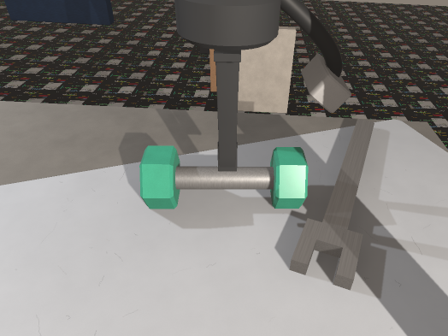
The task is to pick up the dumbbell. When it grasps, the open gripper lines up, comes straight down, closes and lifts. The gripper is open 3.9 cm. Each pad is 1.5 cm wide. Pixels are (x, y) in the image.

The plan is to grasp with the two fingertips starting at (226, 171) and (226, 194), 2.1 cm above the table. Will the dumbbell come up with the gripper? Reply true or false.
true
